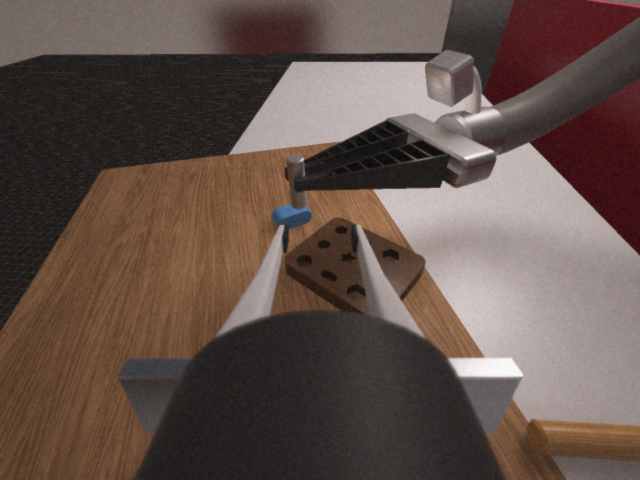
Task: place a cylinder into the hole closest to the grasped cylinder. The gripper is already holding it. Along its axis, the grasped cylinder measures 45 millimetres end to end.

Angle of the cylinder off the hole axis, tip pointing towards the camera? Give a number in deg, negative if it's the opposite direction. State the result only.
0
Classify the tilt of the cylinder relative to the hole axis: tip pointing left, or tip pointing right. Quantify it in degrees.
0 deg
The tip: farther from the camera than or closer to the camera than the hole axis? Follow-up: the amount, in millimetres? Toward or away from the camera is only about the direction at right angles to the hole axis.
Closer, 0.8 mm
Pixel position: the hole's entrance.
(304, 260)
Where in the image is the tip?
(299, 205)
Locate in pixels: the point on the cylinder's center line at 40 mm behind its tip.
(295, 163)
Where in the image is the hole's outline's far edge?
(303, 254)
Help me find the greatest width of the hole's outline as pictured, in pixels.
16 px
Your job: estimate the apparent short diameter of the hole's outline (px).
12 px
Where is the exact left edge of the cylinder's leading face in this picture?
(292, 205)
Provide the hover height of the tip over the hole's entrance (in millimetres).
69.9 mm
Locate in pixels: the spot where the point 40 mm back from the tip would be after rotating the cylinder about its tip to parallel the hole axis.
(295, 163)
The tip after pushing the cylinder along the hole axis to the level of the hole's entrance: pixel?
(303, 261)
